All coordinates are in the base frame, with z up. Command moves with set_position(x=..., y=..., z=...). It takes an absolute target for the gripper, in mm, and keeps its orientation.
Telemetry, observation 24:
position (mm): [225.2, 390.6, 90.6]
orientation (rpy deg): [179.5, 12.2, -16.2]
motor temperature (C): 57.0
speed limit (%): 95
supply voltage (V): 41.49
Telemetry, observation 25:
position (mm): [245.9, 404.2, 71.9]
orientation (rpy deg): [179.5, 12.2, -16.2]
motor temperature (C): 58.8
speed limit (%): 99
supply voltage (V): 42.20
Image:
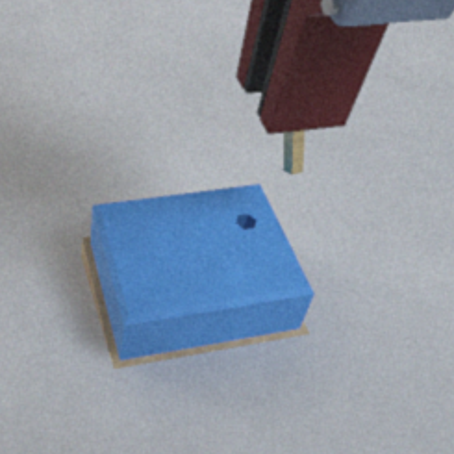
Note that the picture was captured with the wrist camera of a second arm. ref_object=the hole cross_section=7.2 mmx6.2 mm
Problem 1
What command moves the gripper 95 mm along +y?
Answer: set_position(x=245.9, y=499.2, z=71.9)
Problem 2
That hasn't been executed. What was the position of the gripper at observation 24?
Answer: [225.2, 390.6, 90.6]
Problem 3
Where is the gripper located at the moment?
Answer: [245.9, 404.2, 71.9]
